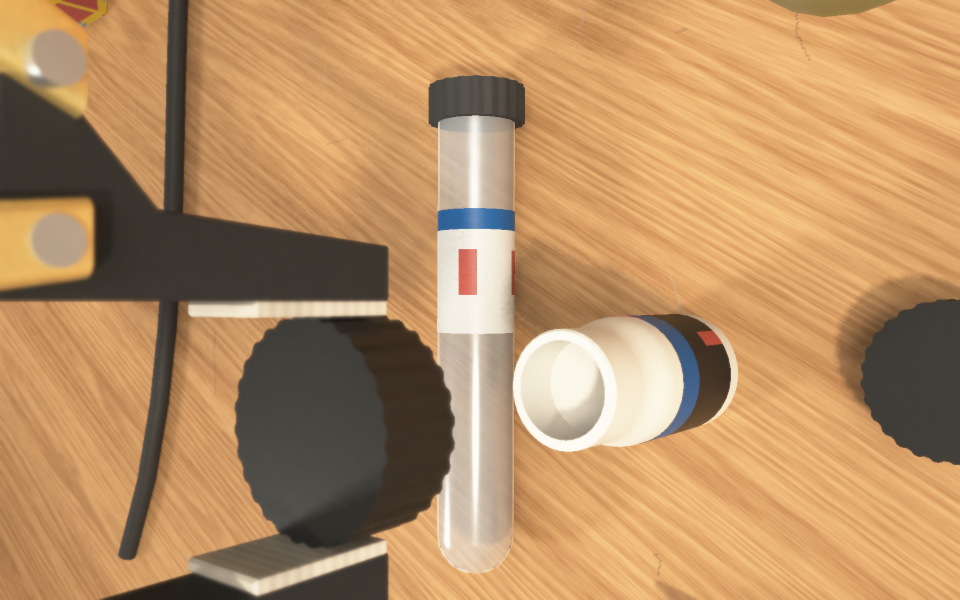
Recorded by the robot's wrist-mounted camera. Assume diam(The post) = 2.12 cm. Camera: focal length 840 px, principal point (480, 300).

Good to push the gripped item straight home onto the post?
Yes. It's lined up and straight, so push it straight on.

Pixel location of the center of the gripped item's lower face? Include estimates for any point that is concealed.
(373, 419)

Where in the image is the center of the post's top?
(561, 390)

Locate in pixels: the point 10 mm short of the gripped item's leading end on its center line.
(314, 429)

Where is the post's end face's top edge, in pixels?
(551, 332)

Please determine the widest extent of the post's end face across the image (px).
119

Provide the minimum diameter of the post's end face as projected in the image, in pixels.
98

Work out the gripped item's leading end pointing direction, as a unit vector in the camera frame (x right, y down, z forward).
[0.62, -0.01, 0.78]

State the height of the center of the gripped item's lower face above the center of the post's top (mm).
45

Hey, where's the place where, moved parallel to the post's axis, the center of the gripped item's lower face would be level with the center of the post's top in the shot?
(562, 389)

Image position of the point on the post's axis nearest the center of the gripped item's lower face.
(372, 420)

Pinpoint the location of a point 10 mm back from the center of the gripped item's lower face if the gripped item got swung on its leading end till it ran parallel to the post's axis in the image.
(314, 429)
